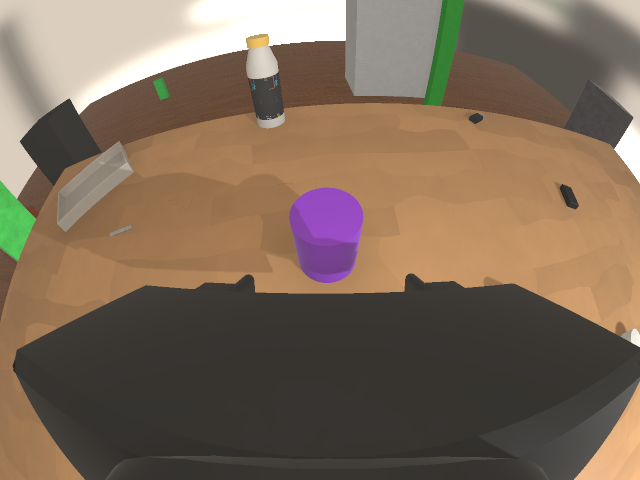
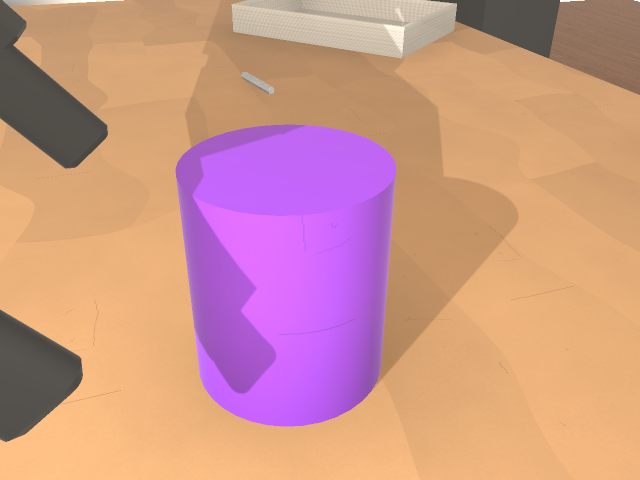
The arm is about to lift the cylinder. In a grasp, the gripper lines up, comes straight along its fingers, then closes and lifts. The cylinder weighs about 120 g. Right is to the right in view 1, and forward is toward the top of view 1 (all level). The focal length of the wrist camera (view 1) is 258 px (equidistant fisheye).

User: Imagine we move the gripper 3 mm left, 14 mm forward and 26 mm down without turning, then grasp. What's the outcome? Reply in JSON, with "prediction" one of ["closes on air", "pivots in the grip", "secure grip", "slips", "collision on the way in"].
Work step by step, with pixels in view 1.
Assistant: Open fingertips: (261, 283) and (388, 282)
Their height above the table: 22 mm
Way in: clear.
Between the pads: nothing. They close 5 mm to the side of it.
Answer: {"prediction": "closes on air"}
